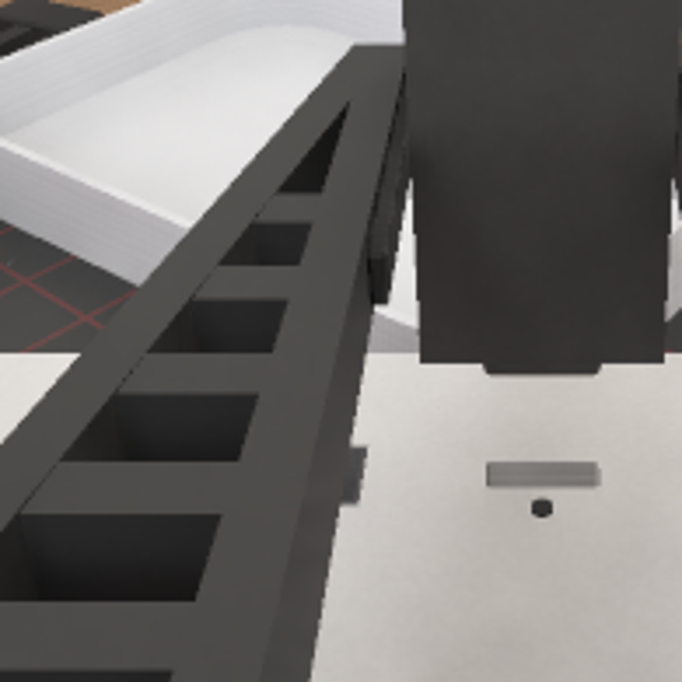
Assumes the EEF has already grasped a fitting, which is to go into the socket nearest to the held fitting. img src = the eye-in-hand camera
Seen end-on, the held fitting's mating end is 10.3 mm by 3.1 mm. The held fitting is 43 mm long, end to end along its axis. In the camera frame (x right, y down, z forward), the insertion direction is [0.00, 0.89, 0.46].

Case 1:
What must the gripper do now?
It's lined up and straight, so slide it straight in.

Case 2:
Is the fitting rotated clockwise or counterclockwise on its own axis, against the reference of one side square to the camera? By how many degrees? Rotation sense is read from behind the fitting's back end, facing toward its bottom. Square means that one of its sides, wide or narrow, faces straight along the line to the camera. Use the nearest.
0°
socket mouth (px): x=542, y=474
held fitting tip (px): x=542, y=364
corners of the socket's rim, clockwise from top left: x=485, y=461, x=598, y=461, x=599, y=487, x=484, y=487
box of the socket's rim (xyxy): [484, 461, 599, 487]
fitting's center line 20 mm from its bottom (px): x=542, y=165
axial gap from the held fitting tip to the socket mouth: 12.6 mm
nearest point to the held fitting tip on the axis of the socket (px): x=542, y=364
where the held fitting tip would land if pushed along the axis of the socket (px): x=542, y=474
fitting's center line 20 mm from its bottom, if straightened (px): x=542, y=165
